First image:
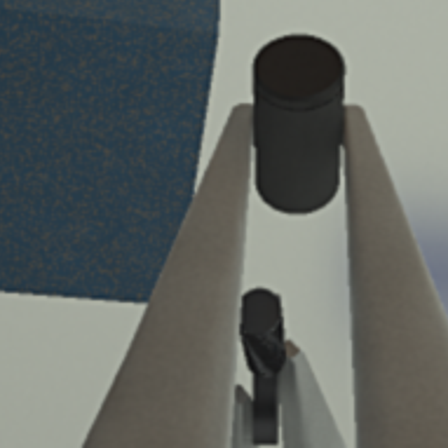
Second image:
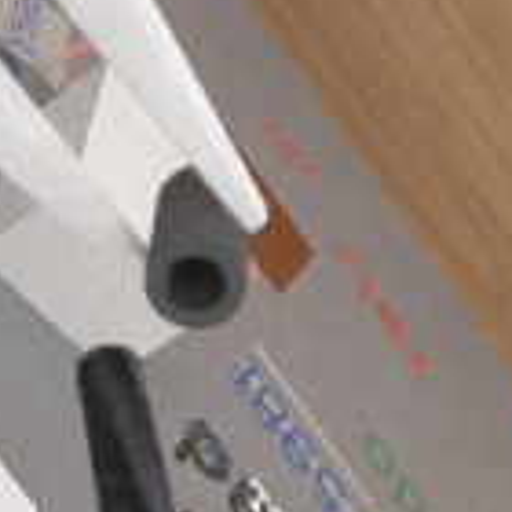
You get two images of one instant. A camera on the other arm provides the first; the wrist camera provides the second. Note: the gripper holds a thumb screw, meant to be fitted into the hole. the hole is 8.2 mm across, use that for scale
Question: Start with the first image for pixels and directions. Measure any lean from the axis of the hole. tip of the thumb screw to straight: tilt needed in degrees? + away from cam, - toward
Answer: +17°
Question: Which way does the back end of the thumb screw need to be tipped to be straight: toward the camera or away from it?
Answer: The back end needs to be tipped toward the camera.
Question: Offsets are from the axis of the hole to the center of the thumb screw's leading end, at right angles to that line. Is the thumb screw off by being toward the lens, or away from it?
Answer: Toward the lens, 7 mm.
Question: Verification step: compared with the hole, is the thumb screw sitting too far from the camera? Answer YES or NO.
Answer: NO
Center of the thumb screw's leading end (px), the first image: (258, 310)
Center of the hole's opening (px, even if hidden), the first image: (297, 180)
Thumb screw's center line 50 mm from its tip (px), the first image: (268, 377)
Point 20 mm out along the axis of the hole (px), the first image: (296, 256)
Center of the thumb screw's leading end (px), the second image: (108, 367)
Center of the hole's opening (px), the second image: (195, 284)
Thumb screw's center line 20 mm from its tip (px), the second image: (132, 487)
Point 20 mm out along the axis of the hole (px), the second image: (188, 356)
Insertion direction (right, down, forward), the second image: [0.07, -0.43, 0.90]
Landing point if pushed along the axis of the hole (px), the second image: (125, 275)
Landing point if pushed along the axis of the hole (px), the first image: (257, 216)
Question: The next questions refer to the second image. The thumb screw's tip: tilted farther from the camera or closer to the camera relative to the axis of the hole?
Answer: Closer
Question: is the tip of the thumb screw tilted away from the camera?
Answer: no
